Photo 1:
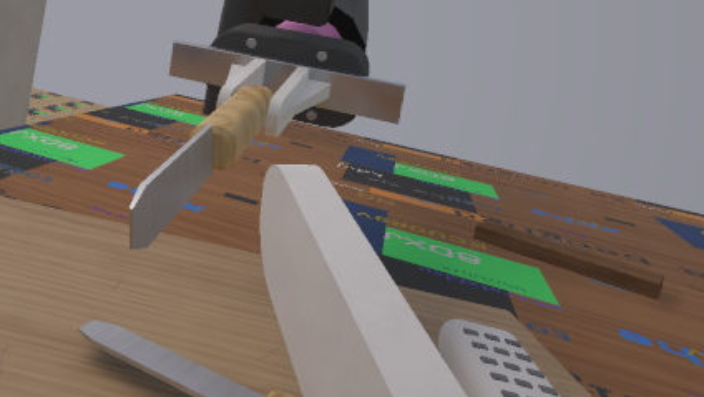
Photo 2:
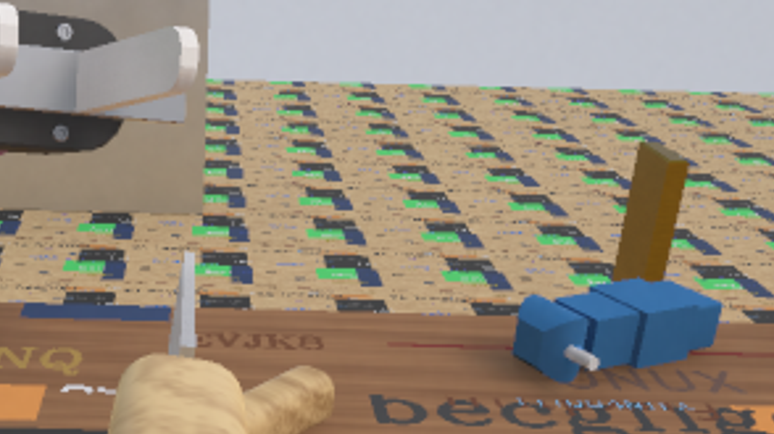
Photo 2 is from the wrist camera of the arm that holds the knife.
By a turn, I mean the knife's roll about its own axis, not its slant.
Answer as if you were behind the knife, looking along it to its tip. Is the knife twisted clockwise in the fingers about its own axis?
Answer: Yes
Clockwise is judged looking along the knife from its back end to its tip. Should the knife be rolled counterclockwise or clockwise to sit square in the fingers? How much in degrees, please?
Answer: 8 degrees counterclockwise
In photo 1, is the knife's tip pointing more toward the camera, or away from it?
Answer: Toward
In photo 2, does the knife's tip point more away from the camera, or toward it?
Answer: Away
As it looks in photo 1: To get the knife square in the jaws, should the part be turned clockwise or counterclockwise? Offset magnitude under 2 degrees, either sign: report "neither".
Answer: Clockwise
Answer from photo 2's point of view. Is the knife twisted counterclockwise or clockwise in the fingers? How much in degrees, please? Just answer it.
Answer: 8 degrees clockwise
